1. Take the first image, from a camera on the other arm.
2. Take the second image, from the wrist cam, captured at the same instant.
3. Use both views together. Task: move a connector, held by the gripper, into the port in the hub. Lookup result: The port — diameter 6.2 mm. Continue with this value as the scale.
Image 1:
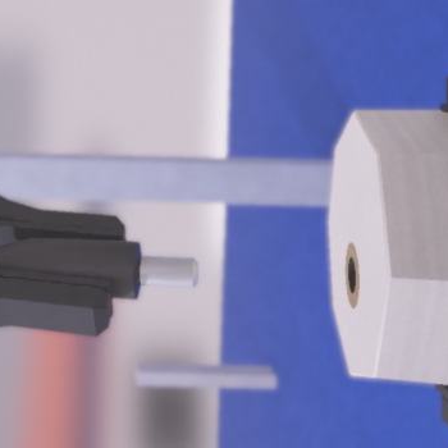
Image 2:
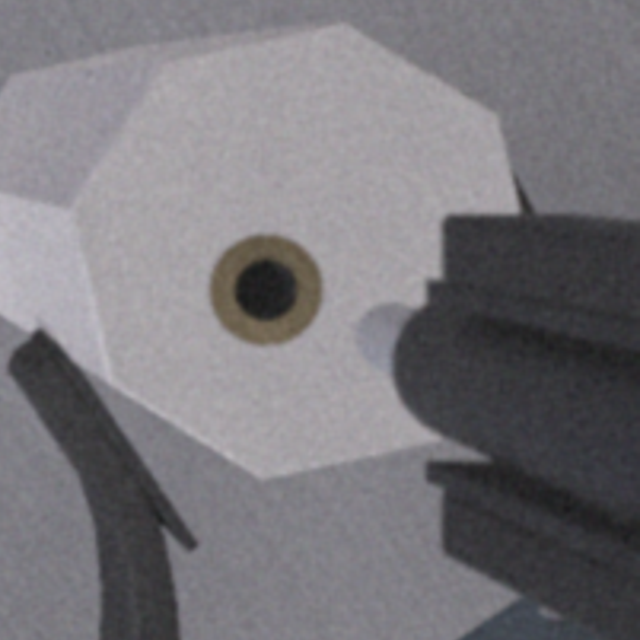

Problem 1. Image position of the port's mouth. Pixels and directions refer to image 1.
(352, 275)
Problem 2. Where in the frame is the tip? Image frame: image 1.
(197, 273)
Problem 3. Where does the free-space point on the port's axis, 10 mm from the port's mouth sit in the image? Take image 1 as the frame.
(290, 271)
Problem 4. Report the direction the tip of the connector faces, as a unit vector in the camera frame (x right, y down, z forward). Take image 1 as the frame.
[0.98, 0.00, -0.20]
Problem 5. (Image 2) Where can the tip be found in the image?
(386, 335)
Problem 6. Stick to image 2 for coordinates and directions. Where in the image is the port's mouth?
(265, 290)
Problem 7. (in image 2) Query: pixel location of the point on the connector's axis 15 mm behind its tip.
(503, 377)
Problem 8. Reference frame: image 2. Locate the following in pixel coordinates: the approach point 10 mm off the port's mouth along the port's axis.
(314, 305)
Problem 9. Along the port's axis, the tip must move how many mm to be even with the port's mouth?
25.9 mm
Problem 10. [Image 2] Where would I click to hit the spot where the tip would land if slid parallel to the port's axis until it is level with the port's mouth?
(246, 290)
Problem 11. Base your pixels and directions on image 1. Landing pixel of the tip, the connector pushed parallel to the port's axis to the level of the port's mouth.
(350, 282)
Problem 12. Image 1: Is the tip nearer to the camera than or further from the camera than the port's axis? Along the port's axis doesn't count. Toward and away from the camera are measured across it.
further
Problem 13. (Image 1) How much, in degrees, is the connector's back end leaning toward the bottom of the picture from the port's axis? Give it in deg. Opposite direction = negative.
+1
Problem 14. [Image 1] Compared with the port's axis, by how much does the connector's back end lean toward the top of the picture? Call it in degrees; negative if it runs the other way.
-1
